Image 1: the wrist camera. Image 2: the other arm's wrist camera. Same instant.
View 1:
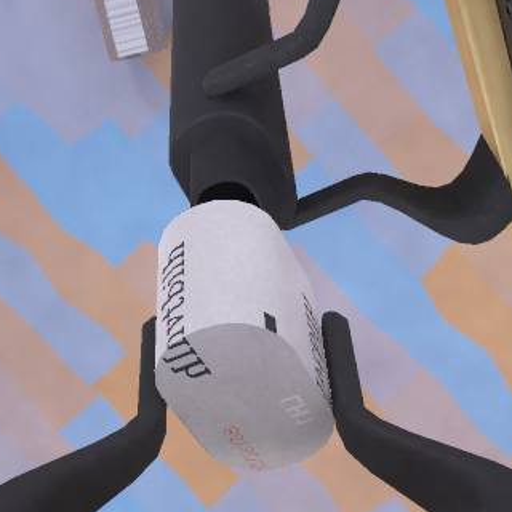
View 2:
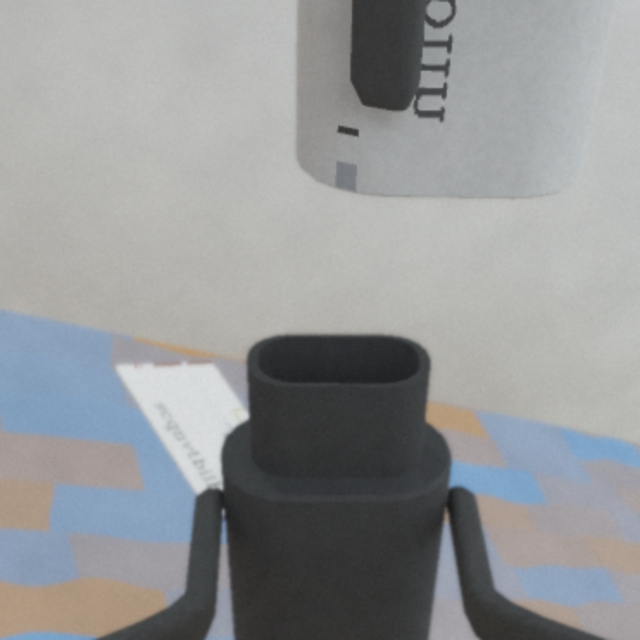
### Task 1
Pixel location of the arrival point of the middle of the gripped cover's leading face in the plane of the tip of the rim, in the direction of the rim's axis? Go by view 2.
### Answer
[417, 373]
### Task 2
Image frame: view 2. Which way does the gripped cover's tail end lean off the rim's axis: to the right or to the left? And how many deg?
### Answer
right, 1°
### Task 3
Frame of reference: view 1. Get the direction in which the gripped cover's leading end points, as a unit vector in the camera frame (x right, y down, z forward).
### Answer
[-0.06, -0.69, 0.72]
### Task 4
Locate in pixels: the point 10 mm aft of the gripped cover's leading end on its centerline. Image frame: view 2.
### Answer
[449, 52]
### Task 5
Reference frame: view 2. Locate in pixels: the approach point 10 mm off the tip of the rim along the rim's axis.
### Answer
[341, 281]
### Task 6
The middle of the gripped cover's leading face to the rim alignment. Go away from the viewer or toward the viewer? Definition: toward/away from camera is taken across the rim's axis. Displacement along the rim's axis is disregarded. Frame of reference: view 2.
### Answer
away
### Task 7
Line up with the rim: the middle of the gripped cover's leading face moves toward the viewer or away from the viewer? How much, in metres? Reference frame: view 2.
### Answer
away, 0.0022 m
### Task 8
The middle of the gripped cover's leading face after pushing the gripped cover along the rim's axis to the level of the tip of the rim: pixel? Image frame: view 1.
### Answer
[232, 180]
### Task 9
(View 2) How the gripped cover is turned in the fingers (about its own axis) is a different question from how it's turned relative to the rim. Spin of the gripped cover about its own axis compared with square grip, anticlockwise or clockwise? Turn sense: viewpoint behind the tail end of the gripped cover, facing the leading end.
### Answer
anticlockwise
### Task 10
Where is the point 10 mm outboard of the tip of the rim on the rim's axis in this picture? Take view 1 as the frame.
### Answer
[240, 262]
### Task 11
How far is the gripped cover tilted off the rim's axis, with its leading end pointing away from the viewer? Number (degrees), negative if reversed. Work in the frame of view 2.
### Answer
1
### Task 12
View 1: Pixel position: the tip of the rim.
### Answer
[237, 226]
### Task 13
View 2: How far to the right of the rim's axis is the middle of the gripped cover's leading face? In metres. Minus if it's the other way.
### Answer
0.0093
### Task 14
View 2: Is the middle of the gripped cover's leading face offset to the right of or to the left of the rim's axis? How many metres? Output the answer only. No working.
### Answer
right, 0.0093 m
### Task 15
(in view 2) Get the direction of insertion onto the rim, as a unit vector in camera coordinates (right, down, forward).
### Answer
[-0.04, 0.75, 0.66]
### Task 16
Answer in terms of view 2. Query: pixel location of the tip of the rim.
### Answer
[339, 359]
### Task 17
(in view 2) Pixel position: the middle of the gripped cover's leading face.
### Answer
[437, 161]
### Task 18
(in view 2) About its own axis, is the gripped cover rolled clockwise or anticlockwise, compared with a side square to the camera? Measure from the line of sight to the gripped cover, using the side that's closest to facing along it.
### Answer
anticlockwise
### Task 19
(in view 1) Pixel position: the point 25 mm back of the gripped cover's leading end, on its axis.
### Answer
[247, 401]
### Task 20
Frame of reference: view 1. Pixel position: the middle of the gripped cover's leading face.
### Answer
[238, 276]
